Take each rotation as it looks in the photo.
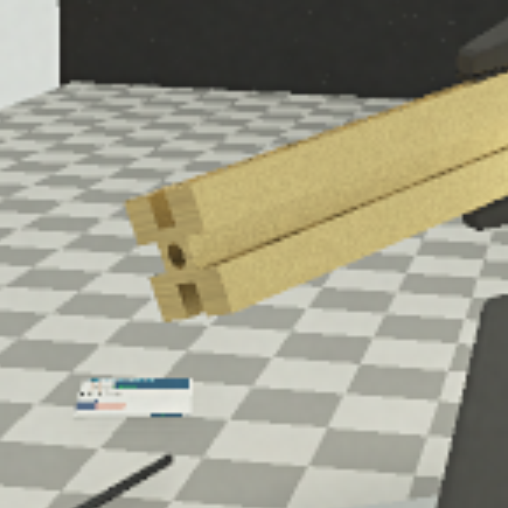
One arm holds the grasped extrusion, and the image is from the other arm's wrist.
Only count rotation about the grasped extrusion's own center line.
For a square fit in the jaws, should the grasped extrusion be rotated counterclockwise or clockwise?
clockwise

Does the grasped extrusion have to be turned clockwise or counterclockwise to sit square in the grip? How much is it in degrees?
clockwise, 23°
